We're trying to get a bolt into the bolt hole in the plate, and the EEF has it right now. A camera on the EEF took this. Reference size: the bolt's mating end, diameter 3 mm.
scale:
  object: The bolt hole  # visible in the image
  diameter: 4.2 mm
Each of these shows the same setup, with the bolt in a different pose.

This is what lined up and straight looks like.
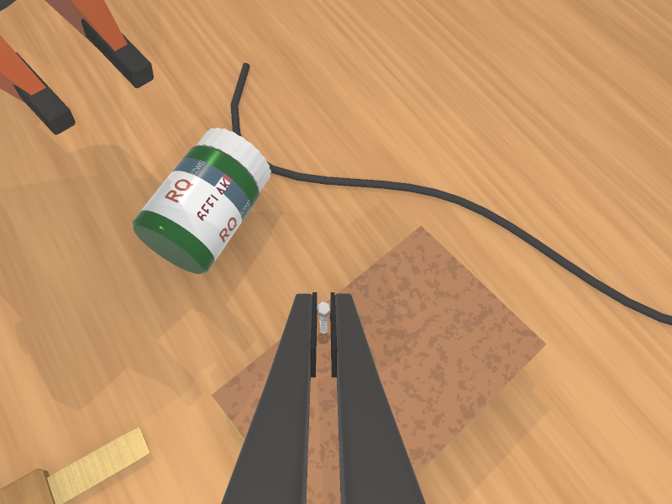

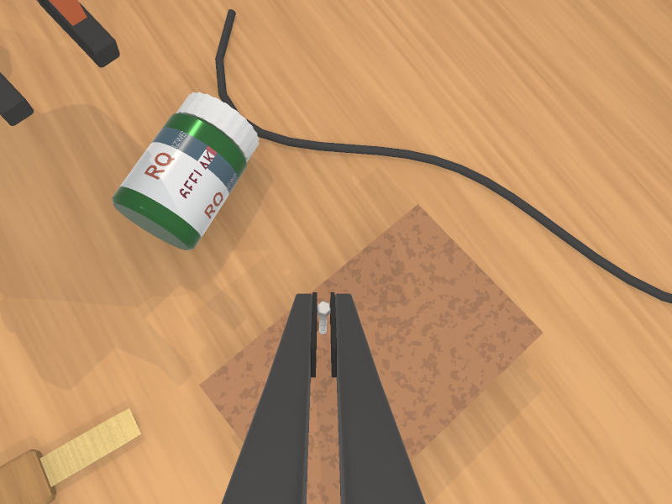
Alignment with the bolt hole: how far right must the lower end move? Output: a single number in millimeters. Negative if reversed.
-3.7
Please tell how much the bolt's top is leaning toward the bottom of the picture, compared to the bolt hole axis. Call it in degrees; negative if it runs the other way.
-8.8
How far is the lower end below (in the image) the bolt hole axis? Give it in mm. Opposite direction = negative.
2.5
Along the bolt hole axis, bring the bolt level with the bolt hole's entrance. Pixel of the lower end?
(322, 332)
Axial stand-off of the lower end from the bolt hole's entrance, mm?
Can't tell exactly when looking along the axis: about 0 to 13 mm. A look from the side would help.

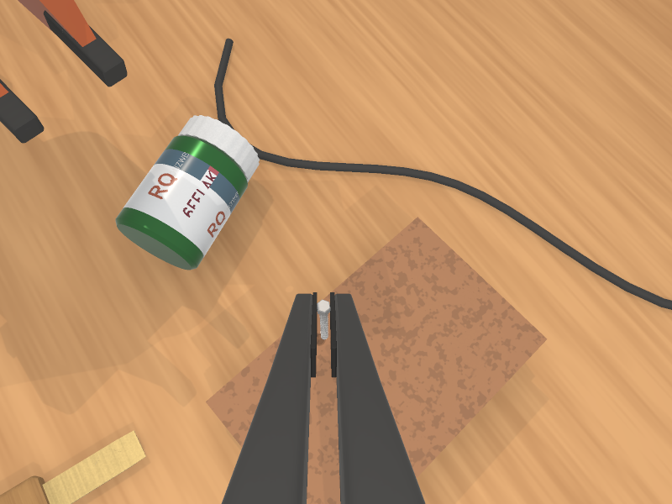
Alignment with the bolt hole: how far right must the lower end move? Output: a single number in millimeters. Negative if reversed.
-2.1
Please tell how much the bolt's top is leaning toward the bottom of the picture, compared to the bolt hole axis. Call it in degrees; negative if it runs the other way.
-11.4
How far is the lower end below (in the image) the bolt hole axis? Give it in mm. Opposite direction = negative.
0.0
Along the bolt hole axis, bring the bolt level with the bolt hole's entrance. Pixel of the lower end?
(324, 339)
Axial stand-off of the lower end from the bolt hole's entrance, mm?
Can't tell exactly when looking along the axis: about 0 to 15 mm. A look from the side would help.

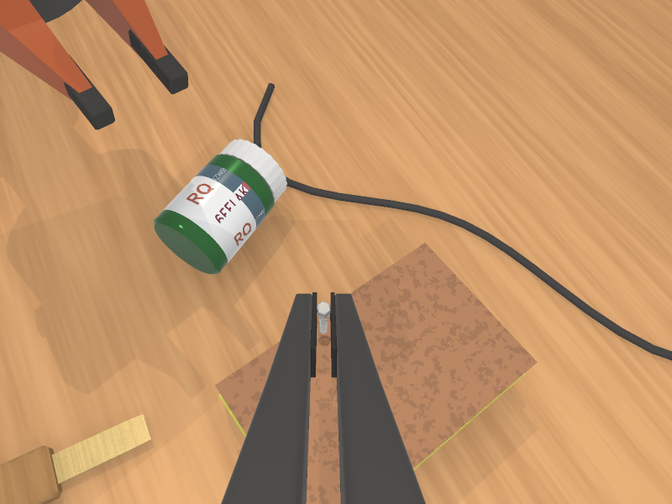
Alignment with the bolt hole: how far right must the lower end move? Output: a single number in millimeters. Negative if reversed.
0.8
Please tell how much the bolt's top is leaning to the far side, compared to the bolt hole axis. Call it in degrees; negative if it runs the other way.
-3.1
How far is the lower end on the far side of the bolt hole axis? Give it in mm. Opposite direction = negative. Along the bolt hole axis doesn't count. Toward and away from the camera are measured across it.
-3.6
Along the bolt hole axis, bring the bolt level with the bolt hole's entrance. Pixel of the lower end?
(322, 348)
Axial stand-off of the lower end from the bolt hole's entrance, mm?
22.8 mm

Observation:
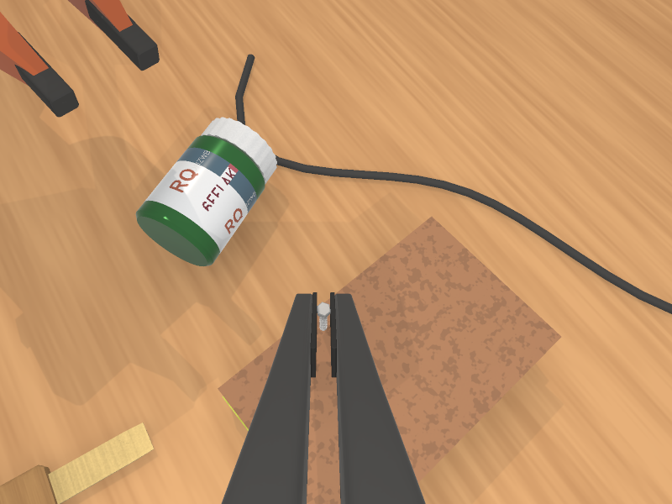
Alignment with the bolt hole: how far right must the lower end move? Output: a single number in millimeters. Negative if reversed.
3.8
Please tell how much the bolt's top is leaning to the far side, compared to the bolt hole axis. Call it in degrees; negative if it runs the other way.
-3.6
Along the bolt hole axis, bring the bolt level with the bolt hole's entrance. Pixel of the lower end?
(323, 330)
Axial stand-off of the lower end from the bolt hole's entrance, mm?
4.3 mm

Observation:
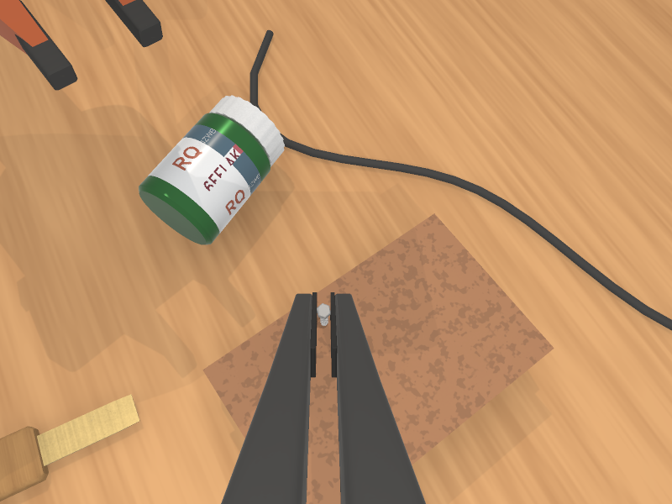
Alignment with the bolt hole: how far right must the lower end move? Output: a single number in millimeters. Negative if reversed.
-0.9
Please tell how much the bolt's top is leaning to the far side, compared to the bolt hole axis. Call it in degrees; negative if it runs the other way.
-6.3
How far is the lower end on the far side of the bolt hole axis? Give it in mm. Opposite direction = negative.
-0.7
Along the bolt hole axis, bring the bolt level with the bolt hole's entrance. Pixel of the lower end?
(324, 323)
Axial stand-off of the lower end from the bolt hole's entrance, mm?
2.1 mm

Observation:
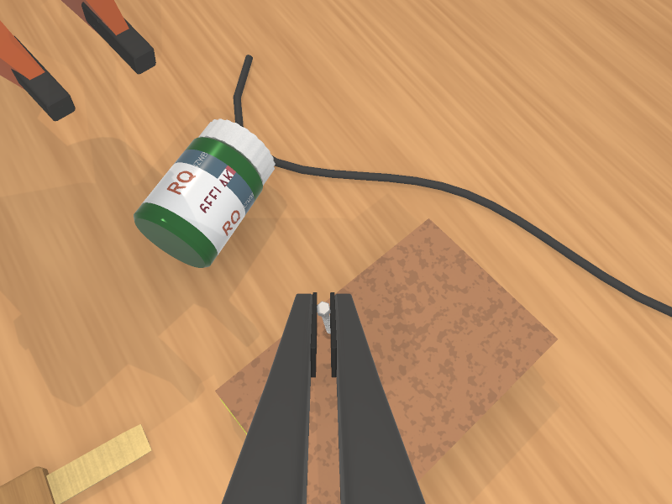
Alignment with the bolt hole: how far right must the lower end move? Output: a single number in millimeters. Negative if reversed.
-0.1
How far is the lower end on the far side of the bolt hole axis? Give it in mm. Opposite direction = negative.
-0.6
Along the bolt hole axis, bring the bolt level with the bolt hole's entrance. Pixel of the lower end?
(329, 334)
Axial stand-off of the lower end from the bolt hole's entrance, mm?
5.5 mm

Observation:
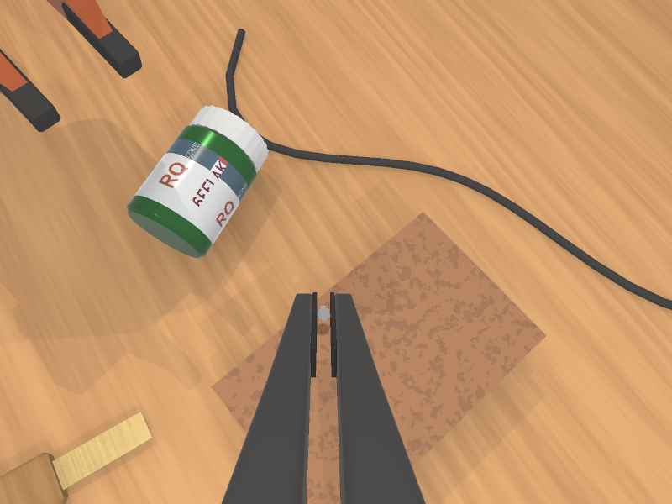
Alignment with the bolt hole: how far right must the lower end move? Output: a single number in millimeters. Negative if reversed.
0.0
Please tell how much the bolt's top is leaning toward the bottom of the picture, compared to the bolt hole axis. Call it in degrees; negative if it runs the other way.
17.4
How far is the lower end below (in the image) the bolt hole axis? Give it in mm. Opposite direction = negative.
-6.6
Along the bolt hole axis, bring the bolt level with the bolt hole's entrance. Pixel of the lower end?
(323, 314)
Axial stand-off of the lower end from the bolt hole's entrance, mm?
Can't tell exactly when looking along the axis: about 0 to 18 mm. A look from the side would help.
